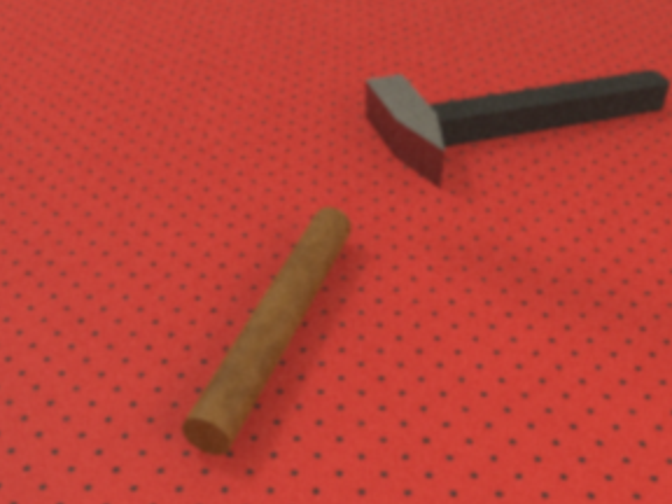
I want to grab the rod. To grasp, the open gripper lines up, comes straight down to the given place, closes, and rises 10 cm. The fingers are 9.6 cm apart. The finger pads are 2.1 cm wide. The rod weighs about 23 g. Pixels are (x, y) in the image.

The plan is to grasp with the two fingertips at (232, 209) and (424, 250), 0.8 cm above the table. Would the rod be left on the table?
No.
